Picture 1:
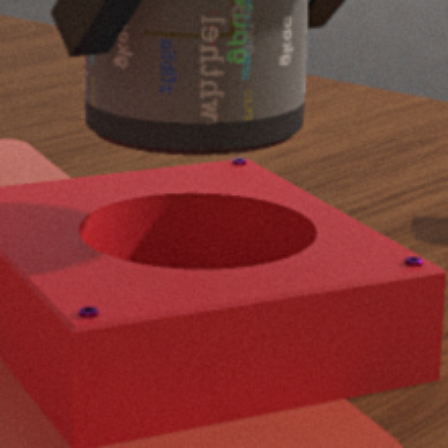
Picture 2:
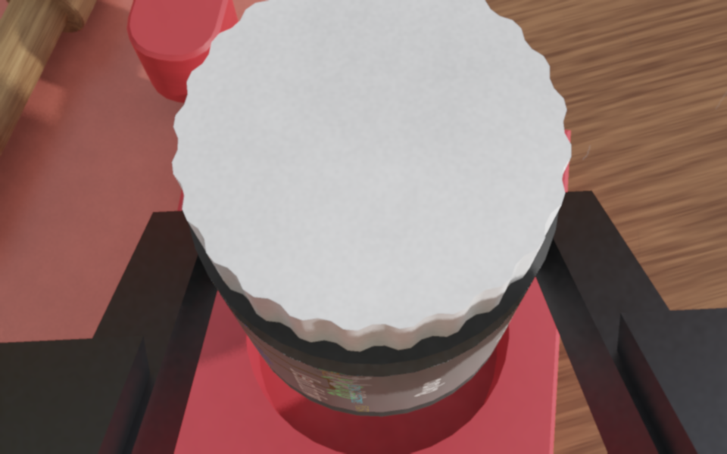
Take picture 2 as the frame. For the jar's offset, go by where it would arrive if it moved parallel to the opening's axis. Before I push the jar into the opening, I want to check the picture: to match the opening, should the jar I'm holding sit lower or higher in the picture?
lower
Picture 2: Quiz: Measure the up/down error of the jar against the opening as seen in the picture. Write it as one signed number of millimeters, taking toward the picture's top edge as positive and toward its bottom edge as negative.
+2.1 mm
